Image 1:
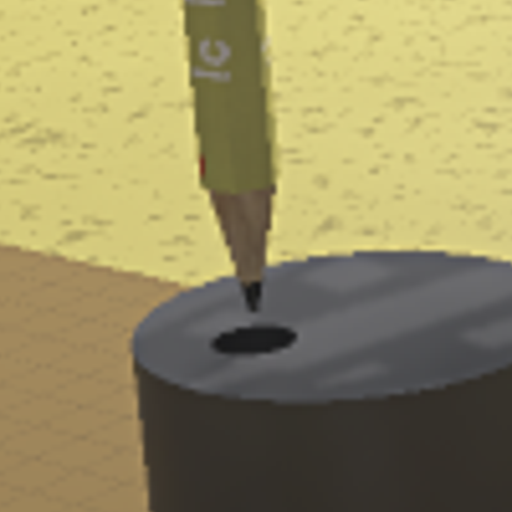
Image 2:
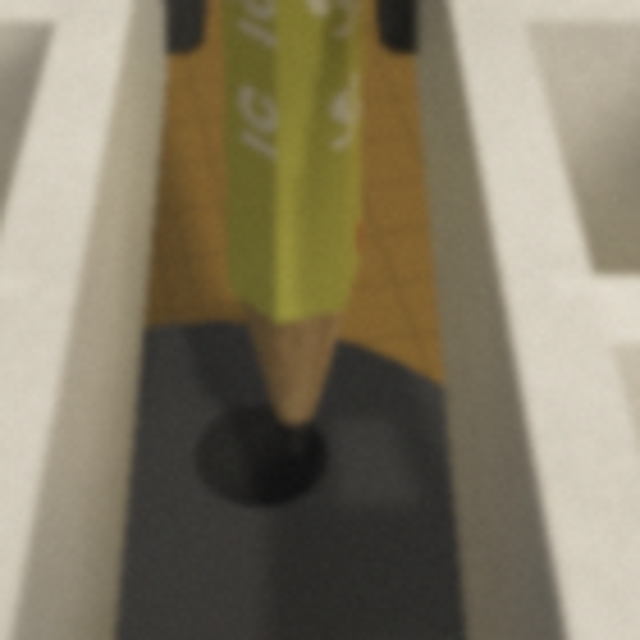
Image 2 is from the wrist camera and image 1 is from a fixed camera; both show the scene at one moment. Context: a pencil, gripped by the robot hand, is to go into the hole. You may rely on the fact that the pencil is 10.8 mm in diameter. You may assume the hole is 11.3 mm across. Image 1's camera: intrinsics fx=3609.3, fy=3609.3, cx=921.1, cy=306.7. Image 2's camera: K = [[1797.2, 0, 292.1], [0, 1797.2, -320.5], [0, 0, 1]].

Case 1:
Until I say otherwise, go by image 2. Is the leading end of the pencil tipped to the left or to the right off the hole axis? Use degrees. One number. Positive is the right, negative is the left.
+0.1
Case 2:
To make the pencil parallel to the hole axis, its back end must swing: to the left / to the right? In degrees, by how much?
0.1° right
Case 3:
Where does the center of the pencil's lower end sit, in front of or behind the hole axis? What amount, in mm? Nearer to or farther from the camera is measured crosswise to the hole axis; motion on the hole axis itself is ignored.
2 mm in front
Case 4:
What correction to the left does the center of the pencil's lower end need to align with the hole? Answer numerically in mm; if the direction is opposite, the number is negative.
+3
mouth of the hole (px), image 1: (254, 340)
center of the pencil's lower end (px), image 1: (253, 311)
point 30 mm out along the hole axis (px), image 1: (232, 119)
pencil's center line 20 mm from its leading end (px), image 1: (239, 165)
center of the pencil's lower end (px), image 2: (294, 449)
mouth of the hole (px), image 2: (261, 454)
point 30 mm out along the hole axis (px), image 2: (258, 161)
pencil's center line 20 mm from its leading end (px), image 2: (294, 255)
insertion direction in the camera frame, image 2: [0.00, 0.93, 0.38]
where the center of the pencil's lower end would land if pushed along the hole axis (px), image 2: (294, 475)
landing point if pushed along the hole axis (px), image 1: (255, 331)
